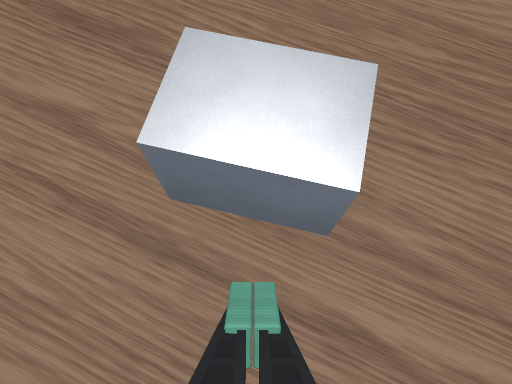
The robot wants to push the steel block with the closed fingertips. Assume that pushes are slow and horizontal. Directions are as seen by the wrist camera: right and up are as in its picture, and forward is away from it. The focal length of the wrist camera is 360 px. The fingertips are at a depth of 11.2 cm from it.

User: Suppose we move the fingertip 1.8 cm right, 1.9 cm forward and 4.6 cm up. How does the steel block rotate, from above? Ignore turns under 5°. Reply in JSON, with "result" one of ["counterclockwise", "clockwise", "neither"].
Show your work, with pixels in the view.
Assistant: The push goes from (252, 298) to (301, 156).
In the view, it goes mostly up.
The center of mass is at (261, 139). Projected to the push's height, it's at (262, 114).
The push's line passes right of the center of mass.
Pushing up, right of the center of mass, turns it counterclockwise.
Answer: {"result": "counterclockwise"}

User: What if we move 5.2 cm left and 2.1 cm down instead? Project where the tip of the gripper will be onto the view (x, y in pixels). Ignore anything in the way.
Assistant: (85, 367)

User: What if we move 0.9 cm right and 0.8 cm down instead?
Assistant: (282, 326)

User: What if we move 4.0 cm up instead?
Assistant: (252, 169)

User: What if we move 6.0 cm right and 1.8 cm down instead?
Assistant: (446, 355)

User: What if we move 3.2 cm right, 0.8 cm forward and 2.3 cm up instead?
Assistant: (349, 221)

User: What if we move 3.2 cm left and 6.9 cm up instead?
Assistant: (150, 75)
